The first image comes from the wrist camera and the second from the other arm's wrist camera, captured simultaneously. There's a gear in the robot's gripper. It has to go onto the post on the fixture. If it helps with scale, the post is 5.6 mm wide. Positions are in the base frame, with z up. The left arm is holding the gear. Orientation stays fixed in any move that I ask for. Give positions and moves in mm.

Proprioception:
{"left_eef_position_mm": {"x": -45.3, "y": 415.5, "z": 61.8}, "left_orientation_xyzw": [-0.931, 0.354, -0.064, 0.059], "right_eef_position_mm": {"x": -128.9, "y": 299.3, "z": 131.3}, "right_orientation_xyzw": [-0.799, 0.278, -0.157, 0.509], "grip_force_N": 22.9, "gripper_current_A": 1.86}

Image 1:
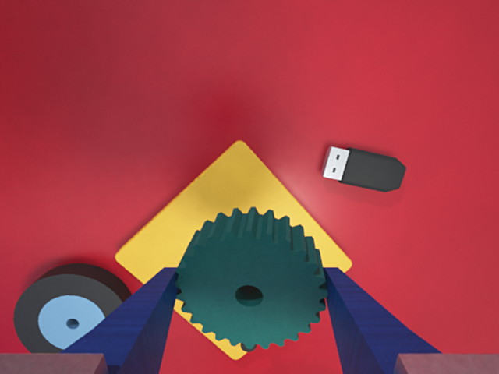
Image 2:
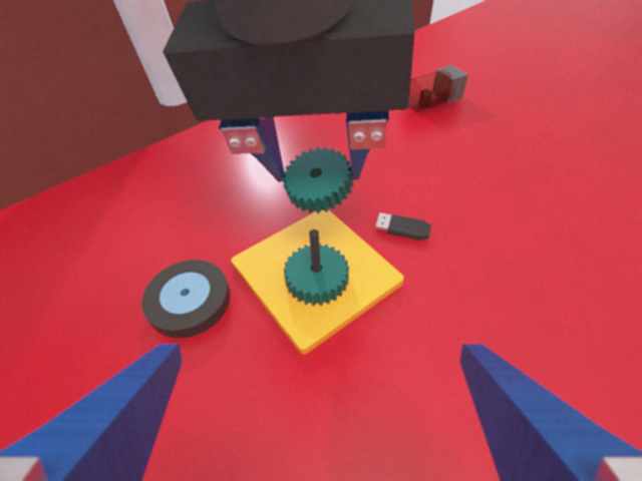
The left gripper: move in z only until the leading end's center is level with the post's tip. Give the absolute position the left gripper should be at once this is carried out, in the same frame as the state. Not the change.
{"x": -45.3, "y": 415.5, "z": 56.5}

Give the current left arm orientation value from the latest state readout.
[-0.931, 0.354, -0.064, 0.059]
